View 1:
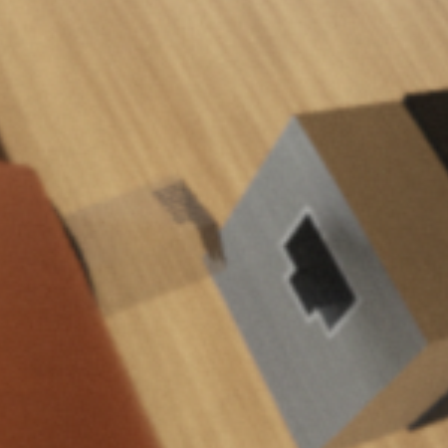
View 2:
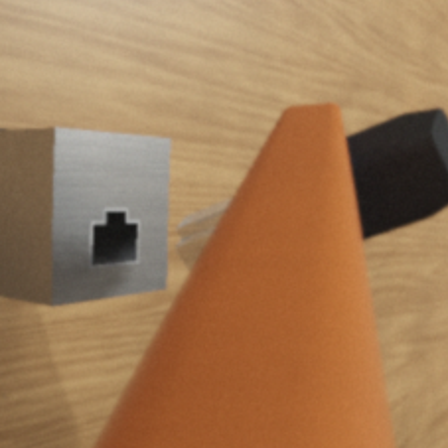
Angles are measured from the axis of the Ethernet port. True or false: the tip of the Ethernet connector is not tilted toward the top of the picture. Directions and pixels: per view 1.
False
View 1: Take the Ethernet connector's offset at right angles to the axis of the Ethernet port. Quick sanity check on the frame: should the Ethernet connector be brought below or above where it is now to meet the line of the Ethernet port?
Below
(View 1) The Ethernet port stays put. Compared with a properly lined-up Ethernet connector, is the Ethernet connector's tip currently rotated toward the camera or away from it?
The tip is rotated 19° toward the camera.
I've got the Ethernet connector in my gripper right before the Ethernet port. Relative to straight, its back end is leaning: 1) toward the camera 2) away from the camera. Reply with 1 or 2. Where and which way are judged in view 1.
2
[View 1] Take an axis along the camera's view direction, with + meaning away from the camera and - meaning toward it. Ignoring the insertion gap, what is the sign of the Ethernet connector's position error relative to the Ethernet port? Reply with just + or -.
+
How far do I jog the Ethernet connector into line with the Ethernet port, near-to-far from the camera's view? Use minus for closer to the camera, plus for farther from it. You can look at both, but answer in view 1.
-4.0 mm
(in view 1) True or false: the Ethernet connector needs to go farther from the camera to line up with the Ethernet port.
False
